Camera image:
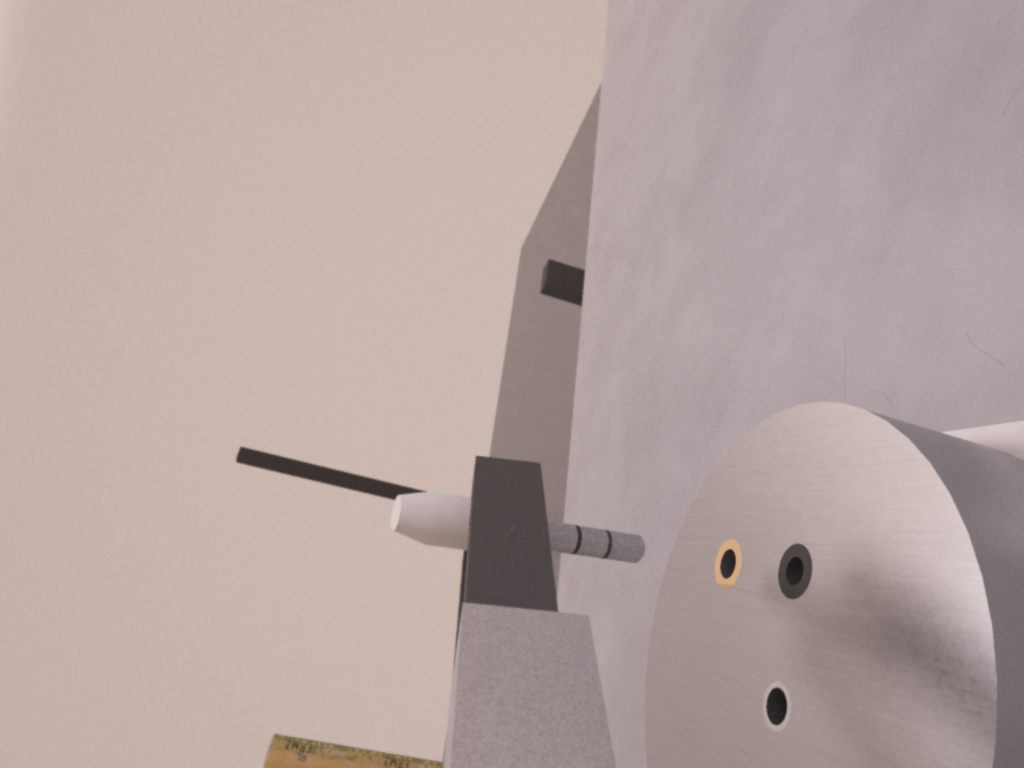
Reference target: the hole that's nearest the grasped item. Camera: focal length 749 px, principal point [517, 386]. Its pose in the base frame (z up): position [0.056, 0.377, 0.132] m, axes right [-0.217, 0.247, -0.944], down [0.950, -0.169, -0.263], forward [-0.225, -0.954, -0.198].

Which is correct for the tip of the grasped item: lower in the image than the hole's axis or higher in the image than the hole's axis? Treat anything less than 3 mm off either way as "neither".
neither

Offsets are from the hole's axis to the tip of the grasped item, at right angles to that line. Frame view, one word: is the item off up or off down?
down

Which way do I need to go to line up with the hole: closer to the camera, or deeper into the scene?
Deeper into the scene.

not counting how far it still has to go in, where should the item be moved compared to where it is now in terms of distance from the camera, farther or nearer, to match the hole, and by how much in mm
farther, 3.7 mm

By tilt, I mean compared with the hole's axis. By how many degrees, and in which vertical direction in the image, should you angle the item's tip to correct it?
4° down

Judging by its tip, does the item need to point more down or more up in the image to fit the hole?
down

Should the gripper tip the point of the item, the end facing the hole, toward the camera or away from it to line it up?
Toward the camera

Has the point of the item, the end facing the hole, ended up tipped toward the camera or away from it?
Away from it

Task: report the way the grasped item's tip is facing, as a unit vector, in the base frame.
[-0.08, -0.13, -0.99]

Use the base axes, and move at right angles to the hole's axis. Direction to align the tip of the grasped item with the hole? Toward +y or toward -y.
-y

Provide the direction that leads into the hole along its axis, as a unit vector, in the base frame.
[0.00, 0.00, -1.00]

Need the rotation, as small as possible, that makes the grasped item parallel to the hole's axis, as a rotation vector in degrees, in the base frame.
[8, -5, 0]
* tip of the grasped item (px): [640, 549]
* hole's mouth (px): [728, 563]
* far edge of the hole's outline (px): [720, 562]
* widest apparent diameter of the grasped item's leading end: 20 px
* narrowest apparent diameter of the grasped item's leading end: 10 px
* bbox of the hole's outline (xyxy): [720, 548, 736, 578]
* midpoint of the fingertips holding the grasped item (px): [500, 511]
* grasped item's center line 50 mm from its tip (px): [428, 517]
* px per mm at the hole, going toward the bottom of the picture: 4.3
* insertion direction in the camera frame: [0.94, 0.26, 0.20]
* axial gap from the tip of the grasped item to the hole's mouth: 24.2 mm
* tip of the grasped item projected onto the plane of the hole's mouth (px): [735, 572]
